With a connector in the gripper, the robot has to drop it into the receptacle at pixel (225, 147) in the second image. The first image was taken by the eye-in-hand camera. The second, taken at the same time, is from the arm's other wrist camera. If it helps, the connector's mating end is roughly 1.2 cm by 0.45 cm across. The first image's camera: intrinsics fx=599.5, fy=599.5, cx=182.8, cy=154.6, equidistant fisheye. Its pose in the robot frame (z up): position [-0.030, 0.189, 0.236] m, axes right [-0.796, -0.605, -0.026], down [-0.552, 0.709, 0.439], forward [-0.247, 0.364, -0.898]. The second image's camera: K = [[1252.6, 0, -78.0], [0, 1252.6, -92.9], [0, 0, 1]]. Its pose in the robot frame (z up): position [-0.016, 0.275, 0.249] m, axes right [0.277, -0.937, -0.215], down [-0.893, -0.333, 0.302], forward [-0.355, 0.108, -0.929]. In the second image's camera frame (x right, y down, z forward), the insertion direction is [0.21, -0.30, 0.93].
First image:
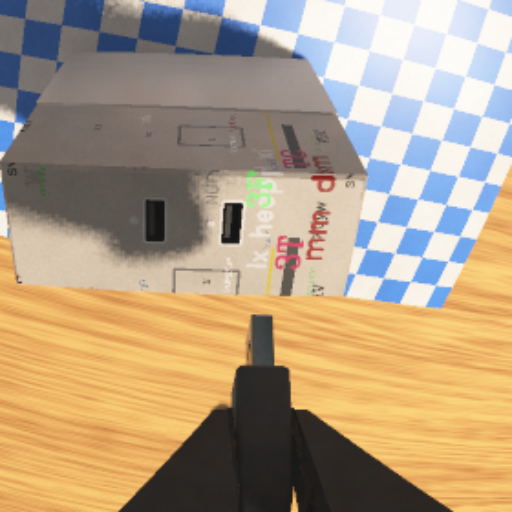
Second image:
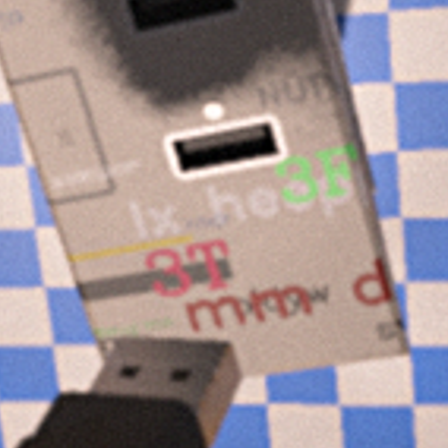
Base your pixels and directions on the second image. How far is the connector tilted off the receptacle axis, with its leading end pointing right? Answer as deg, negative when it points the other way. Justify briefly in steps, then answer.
Leading end at (180, 355)
10 mm back along its center line: (145, 424)
If it were straight, that would be at (177, 425)
The difference has a component of 33.2 px left
At about 11.13 px/mm, that's 33.2 / 11.13 = 3.0 mm
Its rear end leans asin(3.0 / 10) = 17° that way, so its leading end points right
Answer: 17
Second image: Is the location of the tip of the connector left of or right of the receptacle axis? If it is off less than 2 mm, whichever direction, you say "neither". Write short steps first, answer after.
Leading end at (180, 355), receptacle at (225, 147)
Gap along the axis ≈ 31.6 mm
Pushed straight in, it lands at (186, 191)
Its miss has a component of 38.2 px left
Scale that way ≈ 8.48 px/mm
Offset = 38.2 / 8.48 = 4.5 mm
Answer: Left
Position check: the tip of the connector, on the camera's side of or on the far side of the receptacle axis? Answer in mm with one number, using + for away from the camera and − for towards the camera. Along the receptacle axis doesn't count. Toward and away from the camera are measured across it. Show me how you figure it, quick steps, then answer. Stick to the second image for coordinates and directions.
The second image: leading end at (180, 355), receptacle at (225, 147)
The first image: leading end at (258, 328), receptacle at (231, 223)
Let g be the gap along the axis, d the offset away from the second image's camera, and s the offset to the right in the second image
s ≈ -4.5 mm
In the second image it looks 20.3 mm out along the axis: 0.47 g + 0.88 d + 0.03 s = 20.3
In the first image it looks 3.9 mm across the axis (right is positive): 0.92 d + 0.4 s = 3.9
Solving: g = 31.9 mm, d = 6.2 mm
Answer: 6.2
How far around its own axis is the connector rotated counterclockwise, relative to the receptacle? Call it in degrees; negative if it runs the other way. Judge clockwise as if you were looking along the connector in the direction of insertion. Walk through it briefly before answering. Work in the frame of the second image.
Across its leading end, its midline runs from (125, 352) to (238, 359)
Matched to the receptacle, that would run from (125, 352) to (238, 359)
So it's rolled about 0°
Answer: 0
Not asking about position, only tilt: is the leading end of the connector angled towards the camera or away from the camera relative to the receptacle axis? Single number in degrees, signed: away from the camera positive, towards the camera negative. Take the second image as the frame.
-4
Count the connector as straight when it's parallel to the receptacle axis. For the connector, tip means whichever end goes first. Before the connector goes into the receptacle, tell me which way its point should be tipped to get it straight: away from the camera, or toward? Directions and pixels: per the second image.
Away
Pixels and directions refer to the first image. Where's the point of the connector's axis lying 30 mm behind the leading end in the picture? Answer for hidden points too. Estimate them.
(260, 464)
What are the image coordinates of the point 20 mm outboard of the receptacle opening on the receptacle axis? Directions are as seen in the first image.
(235, 272)
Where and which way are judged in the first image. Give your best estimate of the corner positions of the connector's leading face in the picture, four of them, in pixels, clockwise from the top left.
(251, 313), (273, 314), (265, 342), (245, 341)
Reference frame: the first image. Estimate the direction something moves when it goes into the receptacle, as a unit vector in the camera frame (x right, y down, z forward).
[0.03, -0.44, 0.90]
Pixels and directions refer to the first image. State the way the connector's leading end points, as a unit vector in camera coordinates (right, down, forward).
[0.05, -0.69, 0.72]
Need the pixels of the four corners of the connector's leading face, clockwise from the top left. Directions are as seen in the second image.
(119, 333), (232, 338), (244, 378), (131, 371)
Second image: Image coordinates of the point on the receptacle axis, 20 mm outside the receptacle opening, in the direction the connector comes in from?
(227, 238)
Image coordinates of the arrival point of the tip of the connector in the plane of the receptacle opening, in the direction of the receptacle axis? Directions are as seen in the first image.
(249, 244)
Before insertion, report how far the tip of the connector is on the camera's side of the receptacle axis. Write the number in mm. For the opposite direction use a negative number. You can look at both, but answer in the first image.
-6.7
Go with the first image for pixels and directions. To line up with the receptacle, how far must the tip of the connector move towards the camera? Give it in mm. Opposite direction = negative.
6.7
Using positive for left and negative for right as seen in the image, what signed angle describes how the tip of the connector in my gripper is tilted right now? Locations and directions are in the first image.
-4°
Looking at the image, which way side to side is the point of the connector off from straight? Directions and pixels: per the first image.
Right
